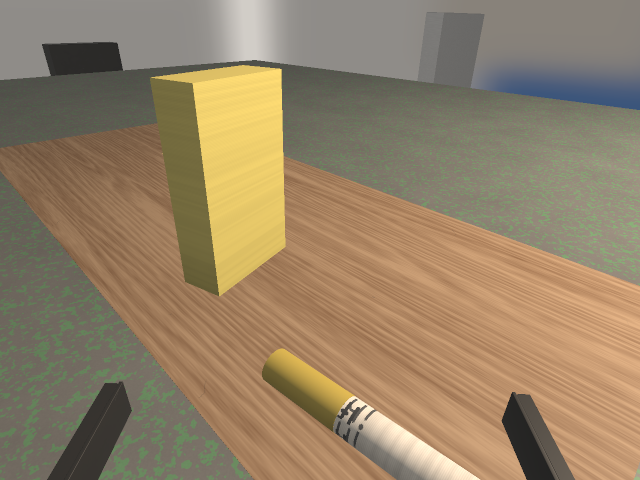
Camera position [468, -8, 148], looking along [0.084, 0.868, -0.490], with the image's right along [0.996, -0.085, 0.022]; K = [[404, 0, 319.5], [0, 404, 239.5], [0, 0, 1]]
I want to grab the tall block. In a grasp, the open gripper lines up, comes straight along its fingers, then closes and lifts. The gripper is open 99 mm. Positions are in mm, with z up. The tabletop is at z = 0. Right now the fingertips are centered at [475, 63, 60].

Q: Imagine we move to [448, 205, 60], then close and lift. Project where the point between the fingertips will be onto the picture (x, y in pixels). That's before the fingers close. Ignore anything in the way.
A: [247, 192]

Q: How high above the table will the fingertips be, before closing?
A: 60 mm

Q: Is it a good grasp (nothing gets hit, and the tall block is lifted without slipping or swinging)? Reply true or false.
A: true

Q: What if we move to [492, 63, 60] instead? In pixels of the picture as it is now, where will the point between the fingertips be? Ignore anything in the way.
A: [379, 397]

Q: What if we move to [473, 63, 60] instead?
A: [307, 401]

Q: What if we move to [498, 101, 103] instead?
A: [387, 192]

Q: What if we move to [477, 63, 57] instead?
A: [323, 408]

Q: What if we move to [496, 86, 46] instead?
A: [371, 368]

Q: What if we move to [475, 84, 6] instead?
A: [309, 451]

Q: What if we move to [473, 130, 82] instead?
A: [297, 213]
